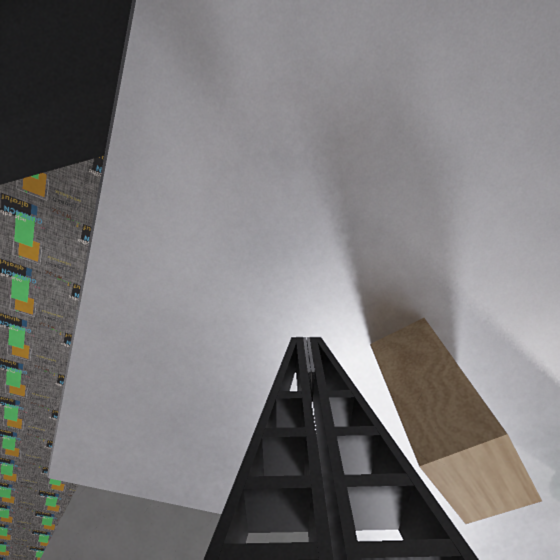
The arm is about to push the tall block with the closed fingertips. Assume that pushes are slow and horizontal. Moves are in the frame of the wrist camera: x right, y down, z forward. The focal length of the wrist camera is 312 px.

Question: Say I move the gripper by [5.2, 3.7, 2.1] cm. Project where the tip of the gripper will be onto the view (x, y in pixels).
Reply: [425, 427]

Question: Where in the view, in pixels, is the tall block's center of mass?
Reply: [442, 411]

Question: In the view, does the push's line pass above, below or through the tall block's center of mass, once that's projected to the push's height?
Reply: Through it

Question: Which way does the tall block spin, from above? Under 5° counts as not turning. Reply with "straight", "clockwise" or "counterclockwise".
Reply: straight

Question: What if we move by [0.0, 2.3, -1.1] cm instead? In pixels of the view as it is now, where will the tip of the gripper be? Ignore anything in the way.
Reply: [308, 431]
